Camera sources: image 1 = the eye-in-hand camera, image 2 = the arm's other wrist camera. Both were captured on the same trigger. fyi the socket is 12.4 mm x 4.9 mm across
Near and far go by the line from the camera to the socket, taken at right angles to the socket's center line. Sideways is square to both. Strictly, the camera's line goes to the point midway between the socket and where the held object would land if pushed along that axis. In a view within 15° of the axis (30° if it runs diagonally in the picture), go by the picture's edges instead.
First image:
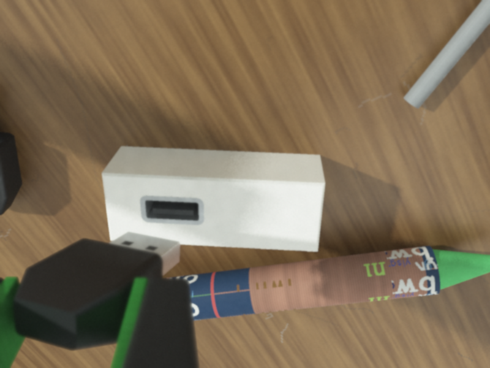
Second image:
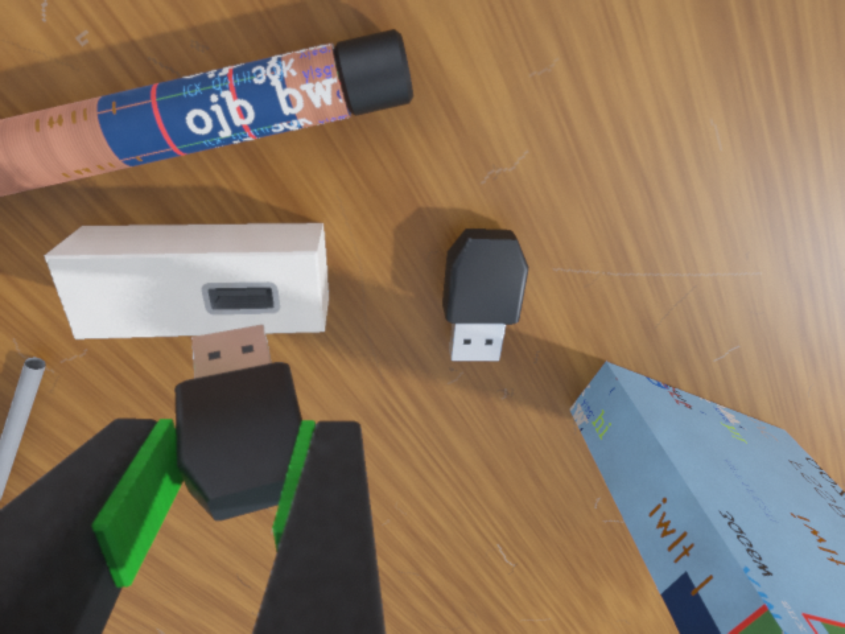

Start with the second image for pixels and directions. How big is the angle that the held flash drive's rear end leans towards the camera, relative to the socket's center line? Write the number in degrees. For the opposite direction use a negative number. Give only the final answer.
-5

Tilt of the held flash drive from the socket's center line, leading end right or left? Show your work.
Leading end at (230, 338)
30 mm back along its center line: (250, 486)
If it were straight, that would be at (178, 465)
The difference has a component of 77.0 px right
At about 7.76 px/mm, that's 77.0 / 7.76 = 9.9 mm
Its rear end leans asin(9.9 / 30) = 19° that way, so its leading end points left
Answer: Left

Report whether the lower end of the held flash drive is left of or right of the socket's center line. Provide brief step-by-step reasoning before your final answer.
Leading end at (230, 338), socket at (241, 298)
Gap along the axis ≈ 14.6 mm
Pushed straight in, it lands at (246, 298)
Its miss has a component of 4.7 px right
Scale that way ≈ 5.26 px/mm
Offset = 4.7 / 5.26 = 0.9 mm
Answer: Right
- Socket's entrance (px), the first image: (172, 210)
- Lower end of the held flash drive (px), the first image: (153, 246)
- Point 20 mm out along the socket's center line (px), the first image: (152, 262)
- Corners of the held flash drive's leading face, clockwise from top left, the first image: (127, 230), (180, 241), (179, 261), (127, 251)
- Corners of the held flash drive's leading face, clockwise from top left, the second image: (191, 335), (263, 322), (266, 340), (196, 353)
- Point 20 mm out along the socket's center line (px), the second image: (217, 355)
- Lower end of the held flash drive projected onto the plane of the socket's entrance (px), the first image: (168, 209)
